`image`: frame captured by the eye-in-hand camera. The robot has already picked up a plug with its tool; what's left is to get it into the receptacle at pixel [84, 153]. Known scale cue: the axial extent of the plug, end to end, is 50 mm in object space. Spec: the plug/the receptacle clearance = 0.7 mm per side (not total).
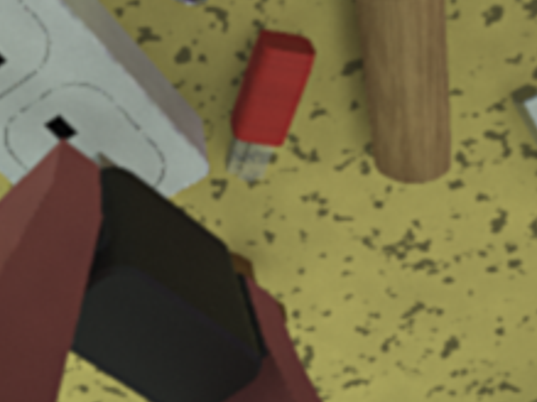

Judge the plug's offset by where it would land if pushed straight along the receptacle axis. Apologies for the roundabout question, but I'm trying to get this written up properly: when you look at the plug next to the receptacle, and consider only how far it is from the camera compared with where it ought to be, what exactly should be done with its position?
Move it farther from the camera

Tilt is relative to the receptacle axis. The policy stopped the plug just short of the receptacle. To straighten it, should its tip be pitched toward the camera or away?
Its tip should be pitched toward the camera.

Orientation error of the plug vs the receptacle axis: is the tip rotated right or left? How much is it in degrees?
4° left

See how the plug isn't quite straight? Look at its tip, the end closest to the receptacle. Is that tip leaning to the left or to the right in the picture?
Left

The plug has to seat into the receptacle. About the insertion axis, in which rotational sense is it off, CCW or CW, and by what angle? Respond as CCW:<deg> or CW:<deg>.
CCW:9

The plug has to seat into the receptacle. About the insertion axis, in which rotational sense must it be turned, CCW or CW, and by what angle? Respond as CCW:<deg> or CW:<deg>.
CW:9

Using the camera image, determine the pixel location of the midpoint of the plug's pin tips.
x=135, y=186

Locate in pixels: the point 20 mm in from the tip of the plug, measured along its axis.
x=142, y=240

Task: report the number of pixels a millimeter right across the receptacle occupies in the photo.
3.4

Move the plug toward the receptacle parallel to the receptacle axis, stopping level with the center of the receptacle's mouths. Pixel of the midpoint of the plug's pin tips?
x=135, y=120

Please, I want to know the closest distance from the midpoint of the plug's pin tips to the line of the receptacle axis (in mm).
19.1
